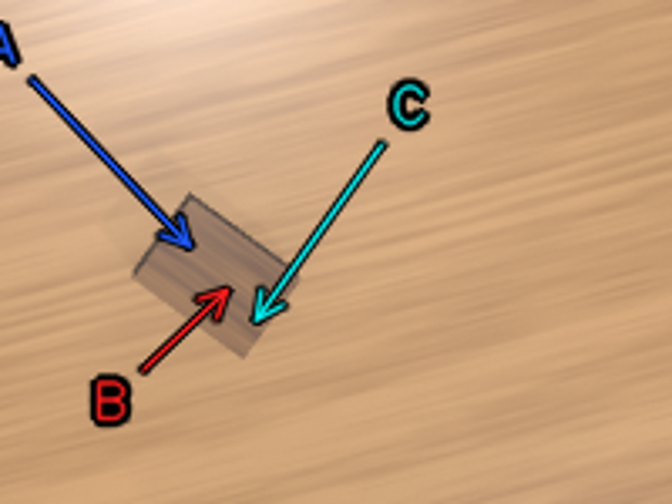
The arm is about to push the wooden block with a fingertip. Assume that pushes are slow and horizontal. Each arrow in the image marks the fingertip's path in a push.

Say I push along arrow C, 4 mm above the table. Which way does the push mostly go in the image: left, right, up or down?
down

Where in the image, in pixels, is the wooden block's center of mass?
(215, 274)

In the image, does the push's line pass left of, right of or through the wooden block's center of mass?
Right of it

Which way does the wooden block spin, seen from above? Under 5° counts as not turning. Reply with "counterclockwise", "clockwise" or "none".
clockwise
